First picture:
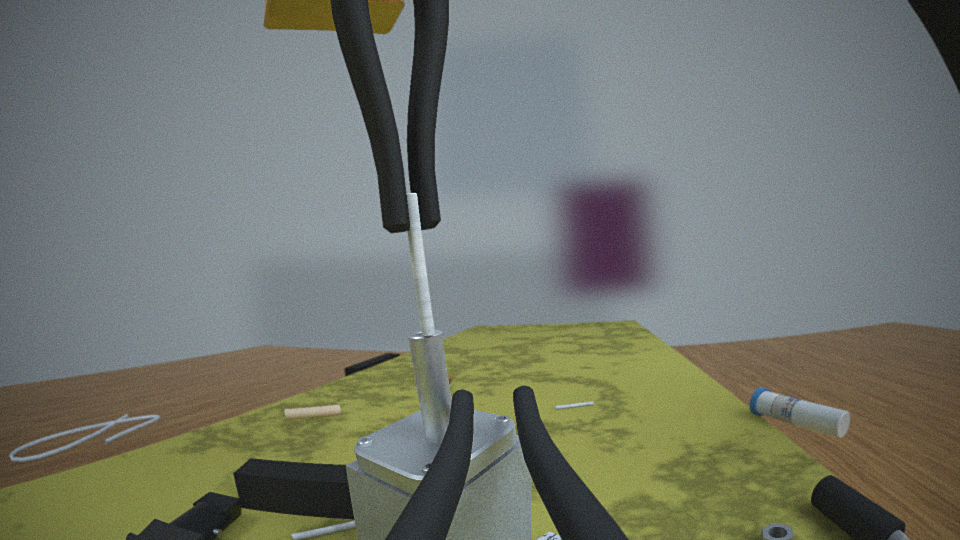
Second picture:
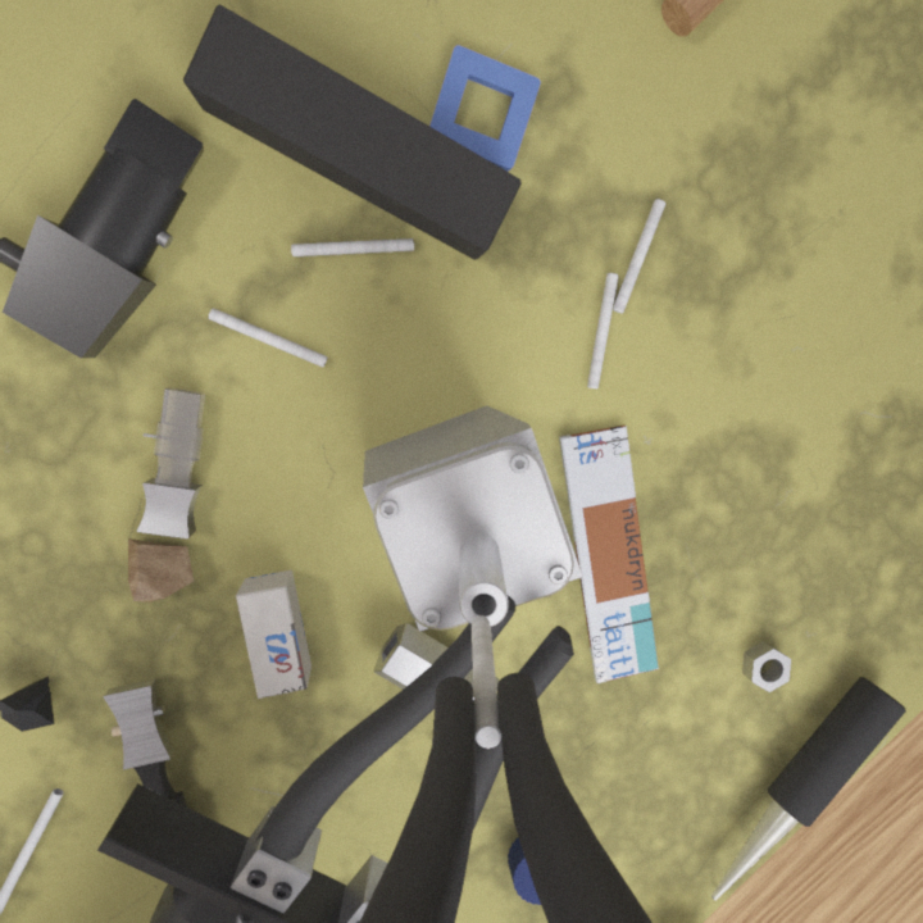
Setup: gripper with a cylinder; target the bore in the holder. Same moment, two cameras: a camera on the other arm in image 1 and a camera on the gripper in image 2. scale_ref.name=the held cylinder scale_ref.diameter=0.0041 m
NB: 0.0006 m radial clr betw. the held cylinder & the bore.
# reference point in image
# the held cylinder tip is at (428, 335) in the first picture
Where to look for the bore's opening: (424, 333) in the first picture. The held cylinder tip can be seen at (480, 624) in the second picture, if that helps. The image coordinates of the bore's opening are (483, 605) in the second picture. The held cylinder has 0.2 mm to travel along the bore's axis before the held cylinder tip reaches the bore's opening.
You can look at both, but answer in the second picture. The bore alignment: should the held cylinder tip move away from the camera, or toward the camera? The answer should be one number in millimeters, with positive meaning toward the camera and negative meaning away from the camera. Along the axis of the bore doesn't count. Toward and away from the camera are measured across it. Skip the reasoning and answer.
4.2
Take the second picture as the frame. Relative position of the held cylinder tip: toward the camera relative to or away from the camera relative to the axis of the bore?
Away
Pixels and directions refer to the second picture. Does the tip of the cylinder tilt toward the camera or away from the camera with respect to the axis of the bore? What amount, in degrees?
0°
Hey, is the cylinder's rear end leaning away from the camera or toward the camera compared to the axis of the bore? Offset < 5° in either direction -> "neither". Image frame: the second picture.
neither
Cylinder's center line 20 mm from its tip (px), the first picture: (419, 269)
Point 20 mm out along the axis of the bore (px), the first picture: (415, 270)
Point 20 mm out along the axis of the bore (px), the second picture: (487, 646)
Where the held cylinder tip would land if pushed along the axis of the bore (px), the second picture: (480, 623)
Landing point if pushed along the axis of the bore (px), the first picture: (428, 335)
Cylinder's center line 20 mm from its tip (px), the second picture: (483, 668)
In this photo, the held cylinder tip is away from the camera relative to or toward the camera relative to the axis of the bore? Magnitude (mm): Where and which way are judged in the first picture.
4.1 mm toward
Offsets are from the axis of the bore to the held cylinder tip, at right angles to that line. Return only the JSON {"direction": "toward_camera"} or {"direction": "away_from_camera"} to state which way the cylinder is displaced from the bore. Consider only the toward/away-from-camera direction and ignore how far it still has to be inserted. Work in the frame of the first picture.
{"direction": "toward_camera"}
